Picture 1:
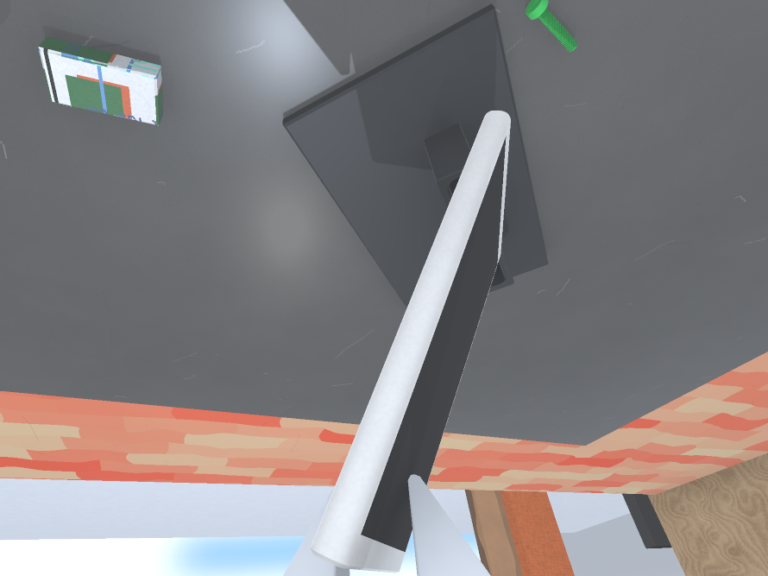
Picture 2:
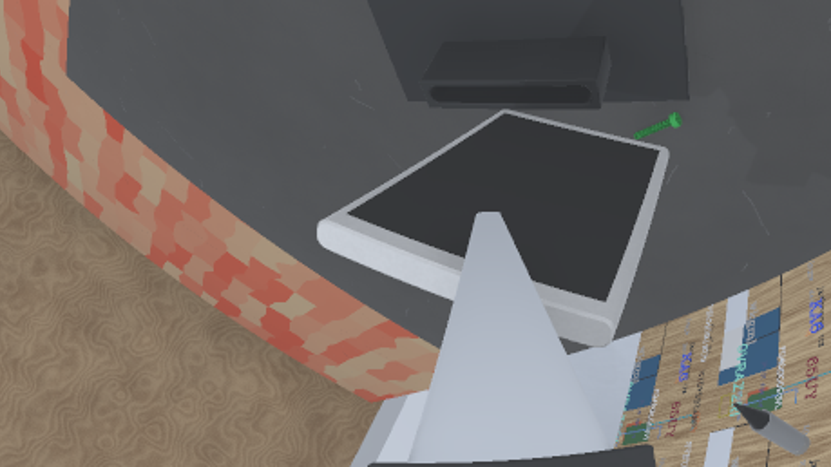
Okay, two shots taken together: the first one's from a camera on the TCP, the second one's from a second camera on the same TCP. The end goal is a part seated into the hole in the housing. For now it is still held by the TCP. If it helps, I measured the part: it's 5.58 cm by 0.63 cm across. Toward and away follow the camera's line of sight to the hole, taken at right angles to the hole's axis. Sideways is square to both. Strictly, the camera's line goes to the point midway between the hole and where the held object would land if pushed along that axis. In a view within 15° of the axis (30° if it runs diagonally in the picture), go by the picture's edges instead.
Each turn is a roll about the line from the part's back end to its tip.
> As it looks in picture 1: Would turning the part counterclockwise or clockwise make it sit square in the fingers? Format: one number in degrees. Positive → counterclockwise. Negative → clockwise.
-2

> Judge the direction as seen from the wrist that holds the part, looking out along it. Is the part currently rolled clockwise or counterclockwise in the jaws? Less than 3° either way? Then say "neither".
neither

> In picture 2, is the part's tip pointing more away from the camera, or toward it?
away
